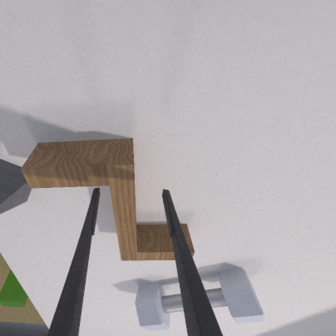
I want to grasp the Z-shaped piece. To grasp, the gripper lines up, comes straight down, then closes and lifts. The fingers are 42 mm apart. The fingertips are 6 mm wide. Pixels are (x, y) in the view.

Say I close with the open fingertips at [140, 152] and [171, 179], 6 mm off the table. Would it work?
No.
